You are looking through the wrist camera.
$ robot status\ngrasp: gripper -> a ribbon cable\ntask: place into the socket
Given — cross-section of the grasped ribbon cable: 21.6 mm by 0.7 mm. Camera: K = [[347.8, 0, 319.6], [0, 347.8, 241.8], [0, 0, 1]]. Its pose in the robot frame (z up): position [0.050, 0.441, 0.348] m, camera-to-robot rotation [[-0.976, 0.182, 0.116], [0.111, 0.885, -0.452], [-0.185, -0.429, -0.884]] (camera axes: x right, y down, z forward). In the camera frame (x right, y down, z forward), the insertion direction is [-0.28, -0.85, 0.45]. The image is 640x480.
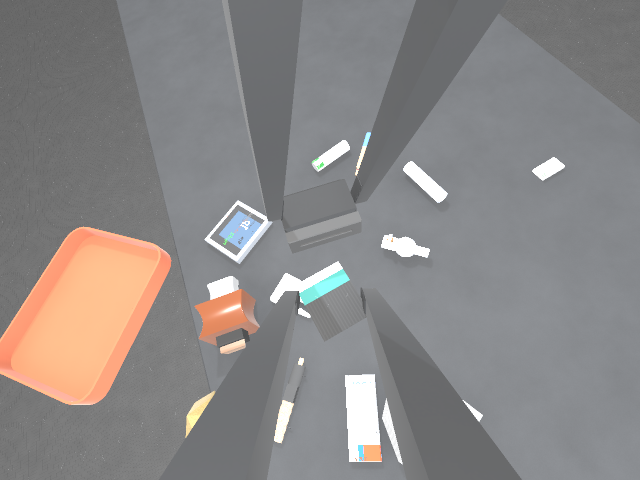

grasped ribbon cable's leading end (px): (316, 273)
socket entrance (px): (326, 237)
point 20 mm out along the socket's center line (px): (341, 281)
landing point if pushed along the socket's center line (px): (310, 254)
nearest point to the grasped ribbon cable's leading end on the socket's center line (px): (333, 257)
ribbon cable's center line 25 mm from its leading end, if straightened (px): (334, 329)
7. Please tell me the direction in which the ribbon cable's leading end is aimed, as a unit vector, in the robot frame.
[0.38, -0.93, 0.01]
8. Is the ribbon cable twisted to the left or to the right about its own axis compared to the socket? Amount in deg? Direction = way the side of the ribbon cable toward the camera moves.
left, 2°
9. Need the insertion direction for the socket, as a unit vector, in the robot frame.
[0.18, -0.98, 0.02]
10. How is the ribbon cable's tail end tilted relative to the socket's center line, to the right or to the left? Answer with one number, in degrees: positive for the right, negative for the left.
12
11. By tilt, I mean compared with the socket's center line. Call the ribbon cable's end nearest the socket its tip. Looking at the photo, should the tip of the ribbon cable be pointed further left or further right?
It should be pointed further right.
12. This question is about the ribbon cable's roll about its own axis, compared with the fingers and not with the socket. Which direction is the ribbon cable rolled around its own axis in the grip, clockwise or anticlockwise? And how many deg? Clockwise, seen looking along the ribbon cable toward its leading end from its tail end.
anticlockwise, 6°
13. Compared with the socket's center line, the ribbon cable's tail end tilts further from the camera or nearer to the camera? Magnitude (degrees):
nearer, 1°
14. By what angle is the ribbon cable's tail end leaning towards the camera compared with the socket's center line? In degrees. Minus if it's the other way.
1
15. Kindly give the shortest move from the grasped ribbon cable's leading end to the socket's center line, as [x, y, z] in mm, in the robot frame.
[-9.1, -1.5, 10.2]
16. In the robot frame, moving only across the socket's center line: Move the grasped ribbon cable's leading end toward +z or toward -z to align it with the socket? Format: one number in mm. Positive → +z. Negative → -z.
10.2
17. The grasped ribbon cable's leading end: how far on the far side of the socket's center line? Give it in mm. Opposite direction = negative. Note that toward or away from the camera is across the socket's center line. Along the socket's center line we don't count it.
10.6
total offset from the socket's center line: 13.7 mm
